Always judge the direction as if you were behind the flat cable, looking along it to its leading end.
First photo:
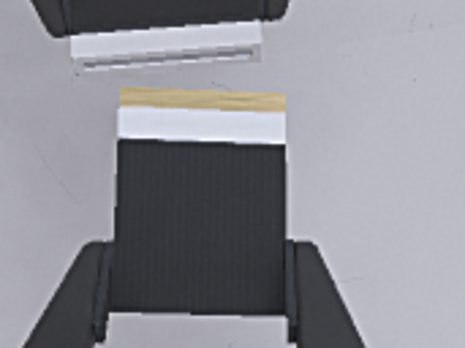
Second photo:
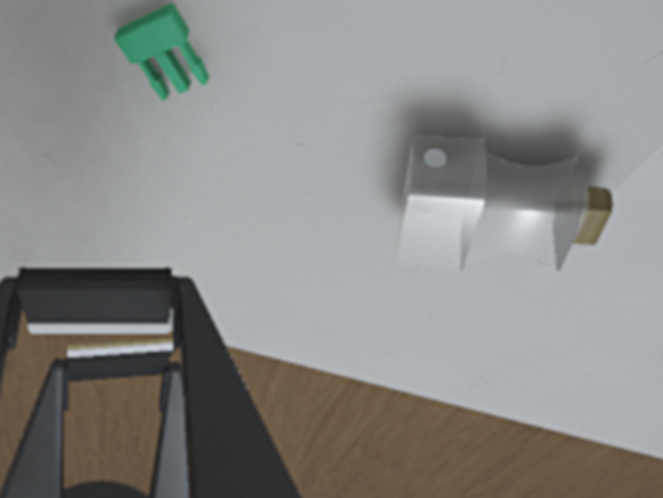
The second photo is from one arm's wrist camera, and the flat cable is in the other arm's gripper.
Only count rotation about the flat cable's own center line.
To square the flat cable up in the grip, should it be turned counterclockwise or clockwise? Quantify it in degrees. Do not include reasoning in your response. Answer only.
counterclockwise, 6°

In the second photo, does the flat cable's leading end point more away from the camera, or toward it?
toward
